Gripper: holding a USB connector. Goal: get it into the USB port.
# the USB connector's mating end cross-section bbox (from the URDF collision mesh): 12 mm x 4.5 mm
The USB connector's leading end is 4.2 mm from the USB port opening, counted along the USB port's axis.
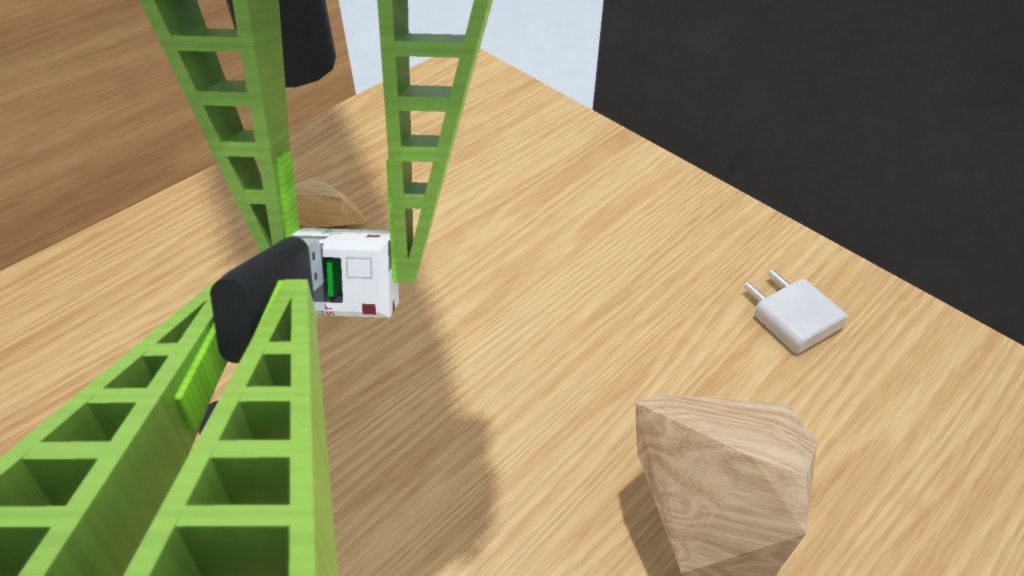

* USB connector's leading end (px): [313, 260]
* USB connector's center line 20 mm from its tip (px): [285, 281]
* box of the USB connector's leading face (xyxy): [302, 238, 324, 283]
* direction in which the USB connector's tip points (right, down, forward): [0.06, -0.28, 0.96]
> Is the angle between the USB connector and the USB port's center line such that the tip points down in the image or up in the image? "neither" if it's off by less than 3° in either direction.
neither
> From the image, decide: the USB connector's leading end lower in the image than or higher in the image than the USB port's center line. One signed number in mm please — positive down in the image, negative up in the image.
-6.4
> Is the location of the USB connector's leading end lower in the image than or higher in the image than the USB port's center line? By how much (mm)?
6.4 mm higher
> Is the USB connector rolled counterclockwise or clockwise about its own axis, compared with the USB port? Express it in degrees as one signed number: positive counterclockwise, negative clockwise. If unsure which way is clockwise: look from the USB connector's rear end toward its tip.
3
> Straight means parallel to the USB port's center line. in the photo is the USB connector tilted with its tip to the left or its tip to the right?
right
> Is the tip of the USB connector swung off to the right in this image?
Yes.
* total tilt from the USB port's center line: 2°
